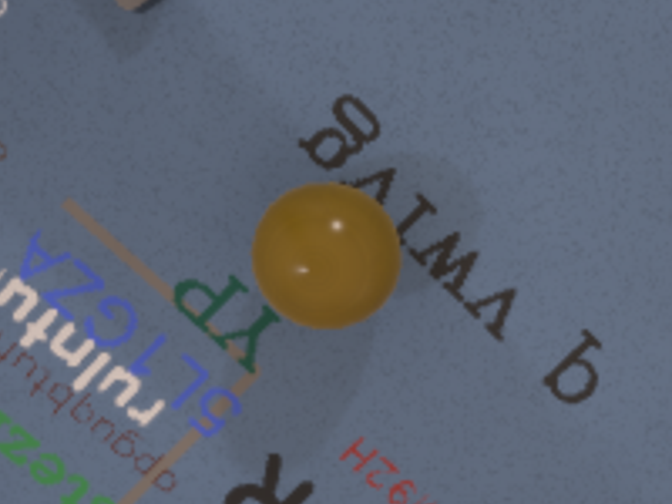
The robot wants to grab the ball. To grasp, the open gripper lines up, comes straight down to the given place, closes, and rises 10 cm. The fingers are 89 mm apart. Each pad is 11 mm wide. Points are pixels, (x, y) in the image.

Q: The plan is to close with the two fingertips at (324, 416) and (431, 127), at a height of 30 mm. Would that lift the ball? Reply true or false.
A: false
